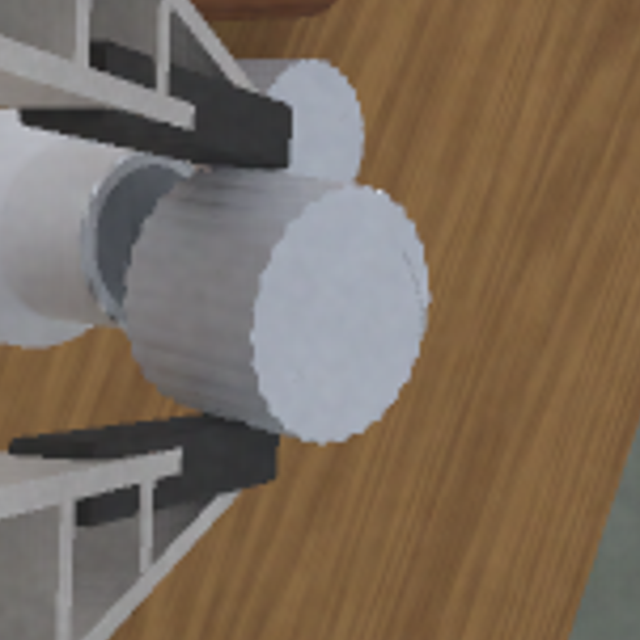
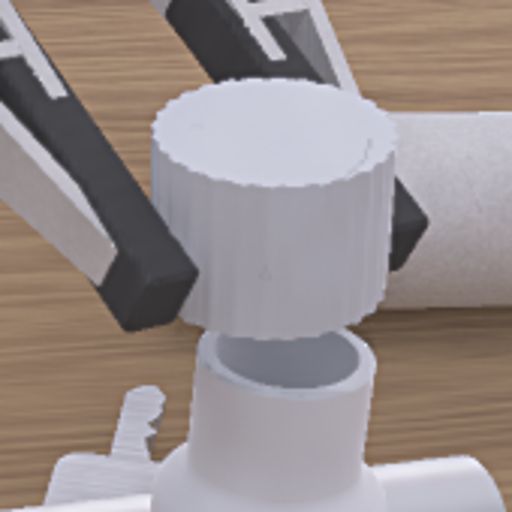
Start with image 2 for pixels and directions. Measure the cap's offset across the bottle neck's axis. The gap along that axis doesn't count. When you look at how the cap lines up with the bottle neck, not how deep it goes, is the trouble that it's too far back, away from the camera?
No
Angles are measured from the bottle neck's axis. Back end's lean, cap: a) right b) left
b
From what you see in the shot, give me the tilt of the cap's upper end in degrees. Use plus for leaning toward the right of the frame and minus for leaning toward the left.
-3°
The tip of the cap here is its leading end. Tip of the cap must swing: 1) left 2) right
1
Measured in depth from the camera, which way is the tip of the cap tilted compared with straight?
Away from the camera
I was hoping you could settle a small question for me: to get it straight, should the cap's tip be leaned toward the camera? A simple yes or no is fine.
Yes
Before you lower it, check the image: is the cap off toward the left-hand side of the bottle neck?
Yes
